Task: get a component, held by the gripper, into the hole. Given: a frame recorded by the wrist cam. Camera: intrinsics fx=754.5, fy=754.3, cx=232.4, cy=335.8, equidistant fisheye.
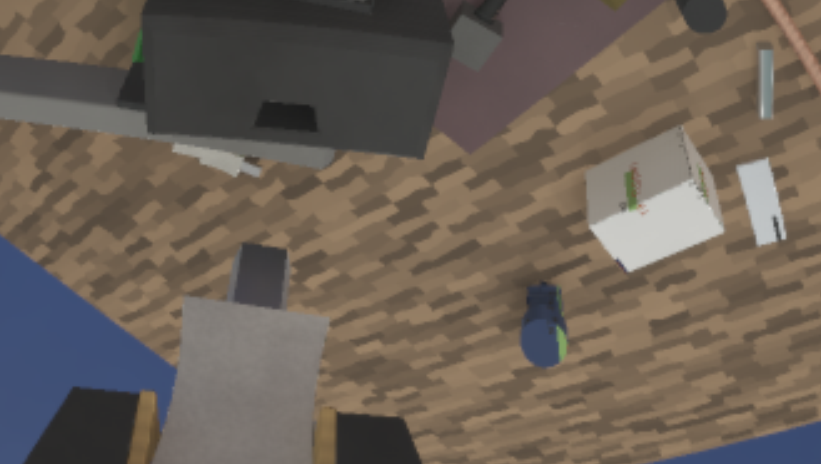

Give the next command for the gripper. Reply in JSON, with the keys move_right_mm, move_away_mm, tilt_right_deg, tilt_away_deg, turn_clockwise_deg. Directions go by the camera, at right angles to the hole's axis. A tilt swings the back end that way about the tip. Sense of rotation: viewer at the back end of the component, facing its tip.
{"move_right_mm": 1.9, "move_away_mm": -12.6, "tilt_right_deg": 2, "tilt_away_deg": 0, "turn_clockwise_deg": -3}
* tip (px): (263, 254)
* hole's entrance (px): (286, 118)
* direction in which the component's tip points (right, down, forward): [0.13, -0.80, 0.58]
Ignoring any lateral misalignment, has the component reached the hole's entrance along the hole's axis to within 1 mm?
no
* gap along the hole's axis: 15.6 mm
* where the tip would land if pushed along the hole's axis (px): (269, 180)
